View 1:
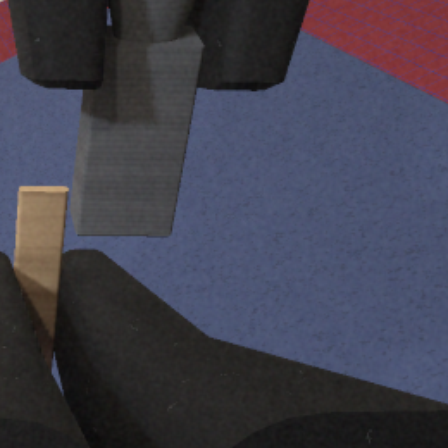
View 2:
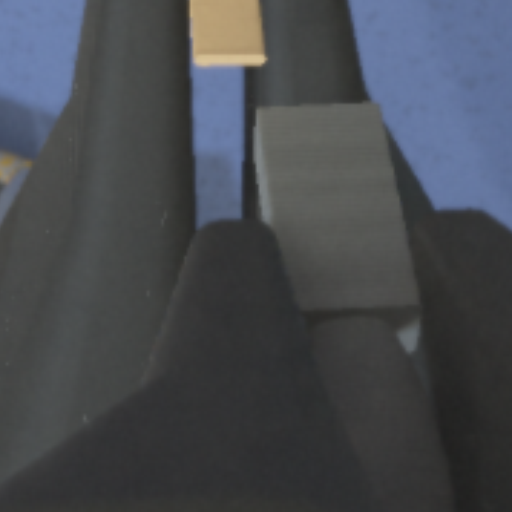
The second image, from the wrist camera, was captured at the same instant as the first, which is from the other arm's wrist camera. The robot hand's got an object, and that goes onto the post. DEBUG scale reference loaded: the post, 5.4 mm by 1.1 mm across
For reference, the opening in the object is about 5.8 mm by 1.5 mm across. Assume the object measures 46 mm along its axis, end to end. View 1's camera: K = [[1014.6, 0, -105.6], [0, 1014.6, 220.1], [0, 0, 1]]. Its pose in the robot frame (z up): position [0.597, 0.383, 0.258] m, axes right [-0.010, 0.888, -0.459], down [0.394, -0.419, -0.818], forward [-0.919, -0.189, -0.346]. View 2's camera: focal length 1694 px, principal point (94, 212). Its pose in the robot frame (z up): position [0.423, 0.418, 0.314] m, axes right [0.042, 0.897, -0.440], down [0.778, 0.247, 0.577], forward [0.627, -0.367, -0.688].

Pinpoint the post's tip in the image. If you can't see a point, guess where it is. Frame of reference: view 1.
(43, 188)
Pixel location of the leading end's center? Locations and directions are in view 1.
(119, 223)
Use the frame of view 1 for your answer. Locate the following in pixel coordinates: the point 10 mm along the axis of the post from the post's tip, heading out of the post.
(49, 106)
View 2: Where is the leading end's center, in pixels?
(315, 126)
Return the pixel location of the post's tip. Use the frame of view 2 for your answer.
(229, 59)
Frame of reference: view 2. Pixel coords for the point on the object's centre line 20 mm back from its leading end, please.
(350, 327)
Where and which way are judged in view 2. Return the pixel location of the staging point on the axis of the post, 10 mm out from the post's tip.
(238, 159)
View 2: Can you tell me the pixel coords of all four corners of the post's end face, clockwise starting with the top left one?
(194, 55), (265, 54), (264, 64), (194, 65)
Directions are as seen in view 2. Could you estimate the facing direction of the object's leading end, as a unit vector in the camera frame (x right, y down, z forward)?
[-0.03, -0.74, 0.67]
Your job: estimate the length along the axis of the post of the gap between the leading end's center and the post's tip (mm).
0.3 mm
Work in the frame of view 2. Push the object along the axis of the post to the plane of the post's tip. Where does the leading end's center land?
(315, 123)
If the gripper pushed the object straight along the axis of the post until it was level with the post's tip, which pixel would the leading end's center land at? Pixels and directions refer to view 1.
(118, 226)
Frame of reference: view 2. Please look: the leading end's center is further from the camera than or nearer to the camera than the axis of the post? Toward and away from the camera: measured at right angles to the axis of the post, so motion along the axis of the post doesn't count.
Further
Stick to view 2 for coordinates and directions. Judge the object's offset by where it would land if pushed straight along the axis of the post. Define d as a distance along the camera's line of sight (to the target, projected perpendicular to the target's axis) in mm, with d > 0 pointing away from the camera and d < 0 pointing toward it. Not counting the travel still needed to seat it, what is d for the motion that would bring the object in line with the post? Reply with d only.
-8.1
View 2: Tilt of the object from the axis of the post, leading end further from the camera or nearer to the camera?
Further
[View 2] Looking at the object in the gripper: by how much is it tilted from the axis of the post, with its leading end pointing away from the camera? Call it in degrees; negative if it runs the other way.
+1.8
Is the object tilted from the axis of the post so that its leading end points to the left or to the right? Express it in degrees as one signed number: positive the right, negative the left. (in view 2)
-1.4
